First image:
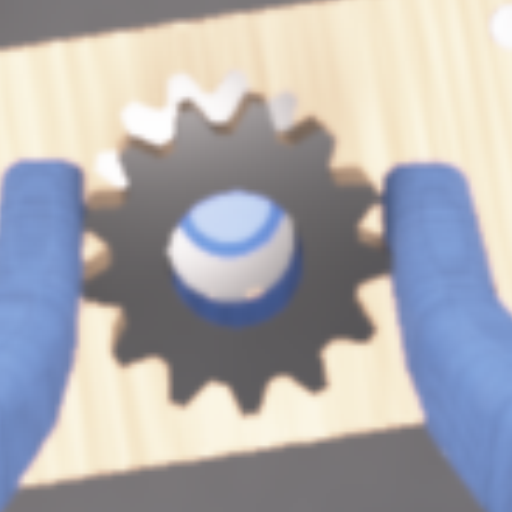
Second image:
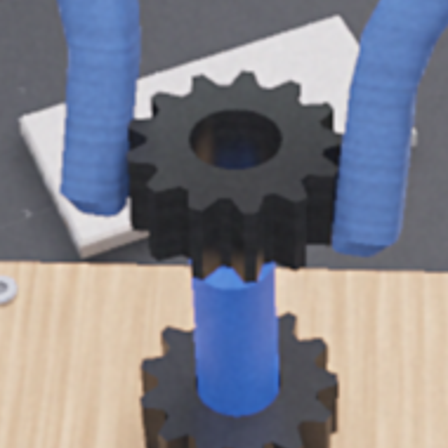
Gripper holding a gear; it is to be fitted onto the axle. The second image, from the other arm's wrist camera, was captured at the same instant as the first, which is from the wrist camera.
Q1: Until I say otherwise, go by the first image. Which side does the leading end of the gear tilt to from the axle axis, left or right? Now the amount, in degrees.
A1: 0.3° left
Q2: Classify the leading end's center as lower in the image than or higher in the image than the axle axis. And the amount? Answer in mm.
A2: 3.0 mm lower
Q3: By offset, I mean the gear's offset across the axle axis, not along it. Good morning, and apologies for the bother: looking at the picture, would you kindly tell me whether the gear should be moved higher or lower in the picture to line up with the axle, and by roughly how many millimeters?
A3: Higher, by 3.0 mm
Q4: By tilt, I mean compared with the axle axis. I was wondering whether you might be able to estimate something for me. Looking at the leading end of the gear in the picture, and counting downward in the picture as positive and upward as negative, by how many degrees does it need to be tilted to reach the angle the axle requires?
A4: +7.4°
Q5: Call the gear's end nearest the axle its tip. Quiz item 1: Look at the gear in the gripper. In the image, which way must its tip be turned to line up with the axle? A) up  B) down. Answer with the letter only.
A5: B
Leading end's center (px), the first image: (230, 238)
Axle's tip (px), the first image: (228, 200)
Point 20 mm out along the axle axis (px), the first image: (239, 205)
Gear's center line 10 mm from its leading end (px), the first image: (236, 260)
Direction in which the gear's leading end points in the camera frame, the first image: [-0.02, -0.02, 1.00]
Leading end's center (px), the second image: (236, 208)
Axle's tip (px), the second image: (231, 247)
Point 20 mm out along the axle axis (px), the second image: (226, 126)
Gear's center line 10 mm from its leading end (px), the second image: (235, 139)
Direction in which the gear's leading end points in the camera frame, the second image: [0.03, 0.79, 0.62]
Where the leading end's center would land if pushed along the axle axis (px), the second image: (237, 227)
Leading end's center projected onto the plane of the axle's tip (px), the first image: (229, 236)
